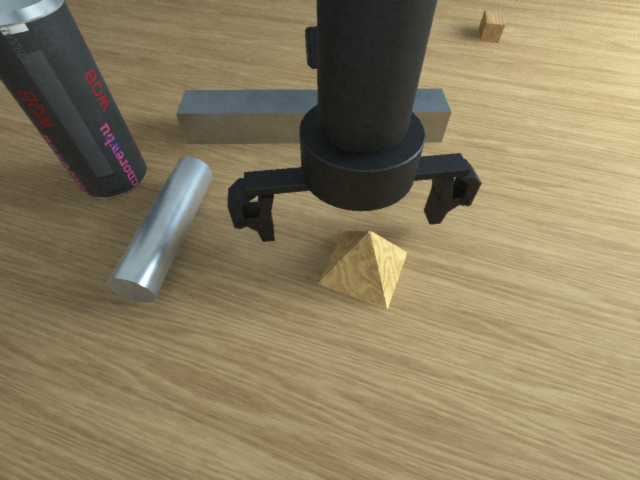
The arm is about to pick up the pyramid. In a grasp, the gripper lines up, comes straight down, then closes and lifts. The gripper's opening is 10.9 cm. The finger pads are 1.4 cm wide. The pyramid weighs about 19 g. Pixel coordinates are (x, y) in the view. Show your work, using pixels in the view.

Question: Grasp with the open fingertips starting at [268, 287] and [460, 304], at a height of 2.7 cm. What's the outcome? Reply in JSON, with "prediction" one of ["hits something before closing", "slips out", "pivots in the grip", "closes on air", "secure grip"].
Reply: Way in: clear.
Between the pads: nothing. They close 2.1 cm to the side of it.
Answer: {"prediction": "closes on air"}
